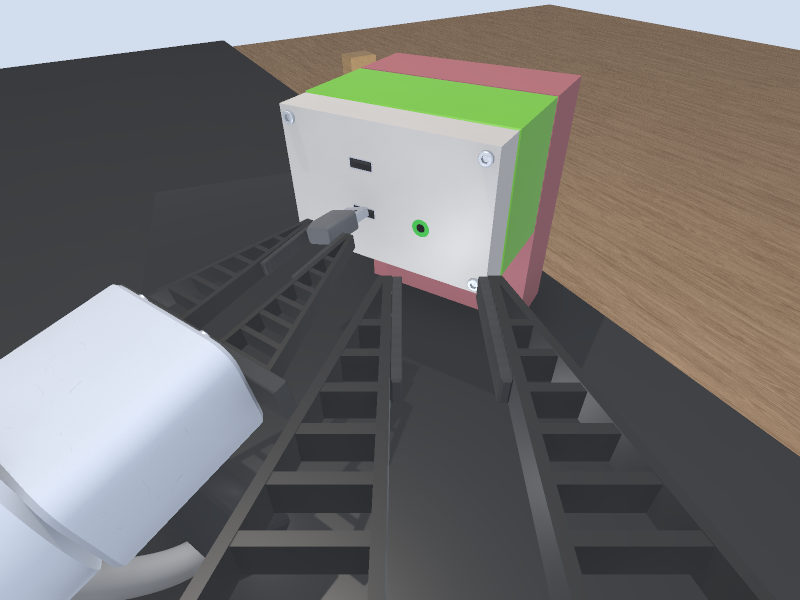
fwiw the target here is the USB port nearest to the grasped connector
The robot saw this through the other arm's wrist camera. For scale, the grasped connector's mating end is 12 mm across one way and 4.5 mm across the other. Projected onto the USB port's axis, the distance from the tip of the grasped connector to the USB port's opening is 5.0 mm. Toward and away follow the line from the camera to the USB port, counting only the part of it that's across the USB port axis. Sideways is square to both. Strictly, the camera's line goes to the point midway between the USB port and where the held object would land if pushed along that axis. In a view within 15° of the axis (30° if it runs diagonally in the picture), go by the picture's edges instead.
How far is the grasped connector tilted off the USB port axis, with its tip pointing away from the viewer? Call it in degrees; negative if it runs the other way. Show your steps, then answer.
If it were straight, the grasped connector would be seen about 46° from end-on
It's seen about 38° from end-on
Its back end leans 46 - 38 = 8° toward the viewer, so its tip points away from the viewer
Answer: 8
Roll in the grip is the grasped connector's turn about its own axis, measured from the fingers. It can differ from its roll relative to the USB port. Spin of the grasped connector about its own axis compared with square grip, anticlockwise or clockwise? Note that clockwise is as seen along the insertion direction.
anticlockwise
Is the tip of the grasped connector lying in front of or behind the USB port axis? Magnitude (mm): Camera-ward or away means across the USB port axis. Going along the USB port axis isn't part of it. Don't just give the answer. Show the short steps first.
Tip at (358, 211), USB port at (364, 211)
Gap along the axis ≈ 5.0 mm
Pushed straight in, it lands at (363, 207)
Its miss has a component of 2.7 px toward the viewer
Scale that way ≈ 1.42 px/mm
Offset = 2.7 / 1.42 = 1.9 mm
Answer: 1.9 mm in front
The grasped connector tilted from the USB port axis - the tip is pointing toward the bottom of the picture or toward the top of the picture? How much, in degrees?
3° down
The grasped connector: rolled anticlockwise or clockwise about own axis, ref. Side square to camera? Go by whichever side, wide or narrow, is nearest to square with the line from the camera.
clockwise
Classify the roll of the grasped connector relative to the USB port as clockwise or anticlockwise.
anticlockwise
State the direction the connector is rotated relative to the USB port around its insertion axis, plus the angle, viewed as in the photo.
counterclockwise, 14°
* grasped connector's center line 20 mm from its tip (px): (335, 225)
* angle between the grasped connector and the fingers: 16°
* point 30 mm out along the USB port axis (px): (327, 240)
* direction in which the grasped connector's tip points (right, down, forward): [0.46, -0.46, 0.76]
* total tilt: 8°
